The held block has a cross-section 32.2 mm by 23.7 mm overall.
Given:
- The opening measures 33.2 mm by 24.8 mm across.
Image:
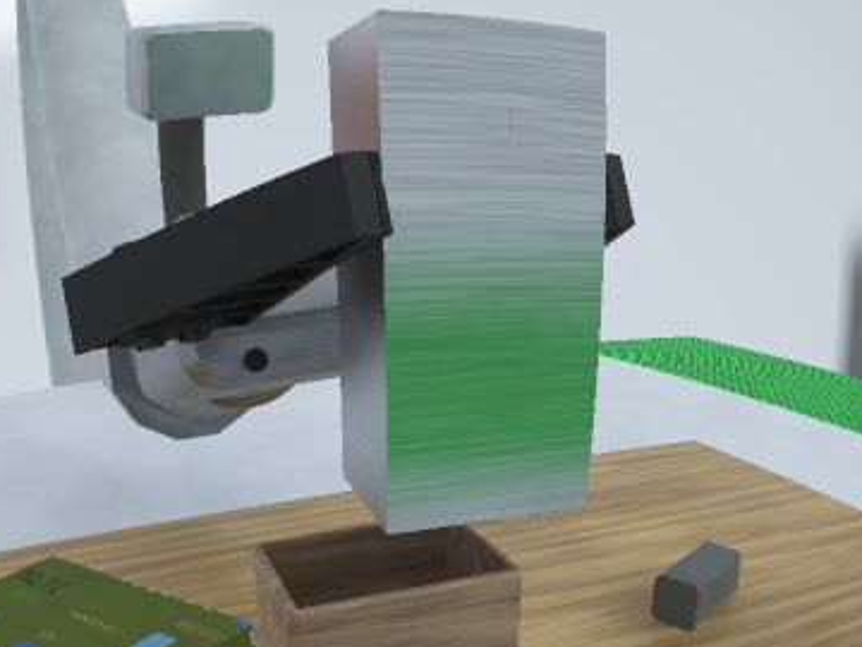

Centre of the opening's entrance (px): (381, 556)
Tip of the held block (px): (460, 492)
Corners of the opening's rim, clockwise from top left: (260, 544), (446, 514), (513, 568), (297, 609)
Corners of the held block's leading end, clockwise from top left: (343, 477), (518, 457), (585, 509), (387, 536)
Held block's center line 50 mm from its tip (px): (464, 168)
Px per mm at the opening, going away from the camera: 2.6
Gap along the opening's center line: 7.9 mm
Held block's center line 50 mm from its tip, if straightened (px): (452, 168)
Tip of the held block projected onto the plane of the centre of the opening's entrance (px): (460, 538)
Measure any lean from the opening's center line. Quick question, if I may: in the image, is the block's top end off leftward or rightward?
It is off 2° rightward.
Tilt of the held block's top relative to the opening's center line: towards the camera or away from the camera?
Towards
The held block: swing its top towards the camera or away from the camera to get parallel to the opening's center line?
Away
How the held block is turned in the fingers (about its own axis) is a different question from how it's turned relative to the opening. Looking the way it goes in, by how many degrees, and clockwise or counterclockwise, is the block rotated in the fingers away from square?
It's rotated 9° clockwise away from square.
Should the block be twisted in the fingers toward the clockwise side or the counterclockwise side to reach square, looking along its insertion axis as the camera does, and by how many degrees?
the counterclockwise side, 9 degrees
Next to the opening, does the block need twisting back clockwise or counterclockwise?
counterclockwise
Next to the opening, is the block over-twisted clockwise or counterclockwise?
clockwise
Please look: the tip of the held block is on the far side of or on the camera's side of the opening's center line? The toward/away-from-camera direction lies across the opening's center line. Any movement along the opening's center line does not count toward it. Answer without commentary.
Far side
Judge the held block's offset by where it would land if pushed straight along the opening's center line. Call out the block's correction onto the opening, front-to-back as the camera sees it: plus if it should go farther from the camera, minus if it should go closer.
-6.8 mm
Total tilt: 4°
